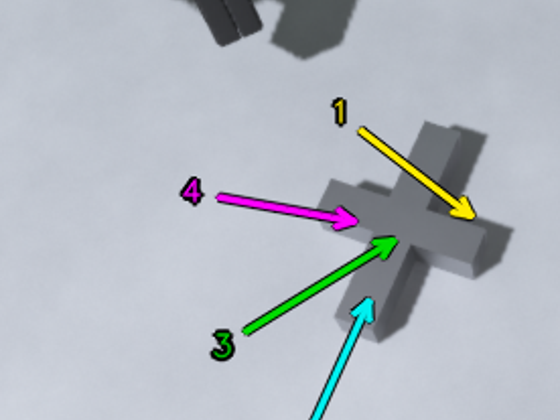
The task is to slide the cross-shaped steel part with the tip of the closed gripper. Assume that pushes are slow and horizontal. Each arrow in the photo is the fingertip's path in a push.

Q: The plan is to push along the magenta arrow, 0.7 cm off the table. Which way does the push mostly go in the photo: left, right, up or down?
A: right

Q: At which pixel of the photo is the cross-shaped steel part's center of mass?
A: (402, 229)

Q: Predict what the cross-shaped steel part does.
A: It slides along with almost no turn.
